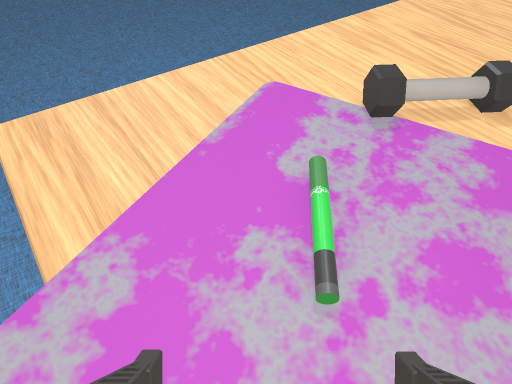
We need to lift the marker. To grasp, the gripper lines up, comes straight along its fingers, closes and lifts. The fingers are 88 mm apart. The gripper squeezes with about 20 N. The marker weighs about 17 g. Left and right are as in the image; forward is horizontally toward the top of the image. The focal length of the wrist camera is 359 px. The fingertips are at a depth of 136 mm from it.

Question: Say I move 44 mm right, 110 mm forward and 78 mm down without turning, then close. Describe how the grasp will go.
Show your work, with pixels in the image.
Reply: Open fingertips: [266, 247] and [383, 248]
Their height above the table: 10 mm
Way in: clear.
The fingers overlap it by 14 mm from their tips.
Width at the pads: 15 mm
Once gripped, the pads press on it about 5° from head-on.
Weight: about 17 g
Center of mass: [321, 218]
The pads can hold that.
Answer: It's held firmly, and lifts cleanly.

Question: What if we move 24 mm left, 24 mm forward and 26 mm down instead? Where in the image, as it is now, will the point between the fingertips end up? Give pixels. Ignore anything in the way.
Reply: [224, 332]

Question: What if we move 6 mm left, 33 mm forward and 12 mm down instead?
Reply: [260, 302]

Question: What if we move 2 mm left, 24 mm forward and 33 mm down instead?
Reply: [269, 340]

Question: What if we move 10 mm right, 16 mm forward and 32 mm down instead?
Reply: [295, 356]
